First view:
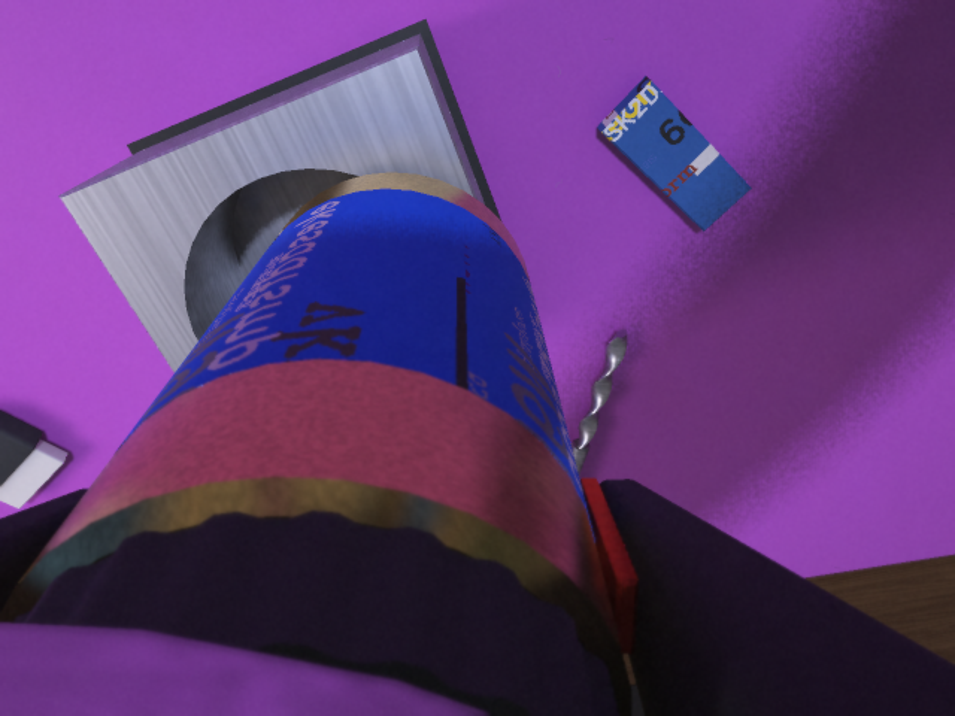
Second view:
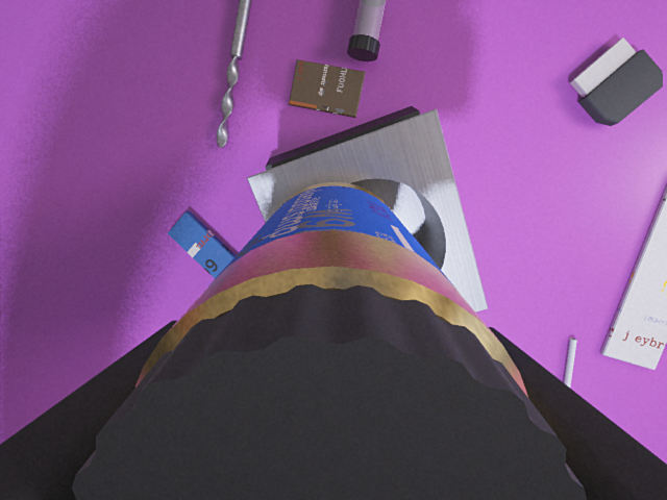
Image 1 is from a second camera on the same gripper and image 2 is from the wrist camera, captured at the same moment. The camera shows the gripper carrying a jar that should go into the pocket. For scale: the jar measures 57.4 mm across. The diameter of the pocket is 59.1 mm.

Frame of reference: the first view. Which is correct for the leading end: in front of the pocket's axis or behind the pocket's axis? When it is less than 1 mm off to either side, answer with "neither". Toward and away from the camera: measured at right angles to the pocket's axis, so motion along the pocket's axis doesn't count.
In front
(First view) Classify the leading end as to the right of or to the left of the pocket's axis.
Right
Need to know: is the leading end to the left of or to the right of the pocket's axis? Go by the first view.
Right
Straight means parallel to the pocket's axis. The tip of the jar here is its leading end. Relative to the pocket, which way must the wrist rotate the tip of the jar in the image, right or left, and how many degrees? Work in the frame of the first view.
Left, 2 degrees
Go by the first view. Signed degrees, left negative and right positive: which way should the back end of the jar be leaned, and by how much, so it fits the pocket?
+2°
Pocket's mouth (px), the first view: (323, 304)
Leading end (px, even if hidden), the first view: (399, 302)
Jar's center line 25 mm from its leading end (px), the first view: (390, 352)
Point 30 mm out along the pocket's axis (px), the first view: (302, 367)
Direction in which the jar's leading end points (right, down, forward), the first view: [-0.02, -0.45, 0.89]
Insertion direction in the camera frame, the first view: [-0.06, -0.45, 0.89]
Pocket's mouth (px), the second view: (374, 250)
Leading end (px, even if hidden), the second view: (334, 250)
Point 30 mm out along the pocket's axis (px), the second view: (379, 274)
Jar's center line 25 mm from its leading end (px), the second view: (333, 271)
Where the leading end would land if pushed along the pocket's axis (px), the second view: (334, 250)
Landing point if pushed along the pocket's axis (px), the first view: (400, 300)
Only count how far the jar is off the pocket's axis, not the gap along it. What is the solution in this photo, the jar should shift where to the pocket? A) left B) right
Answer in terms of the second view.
B
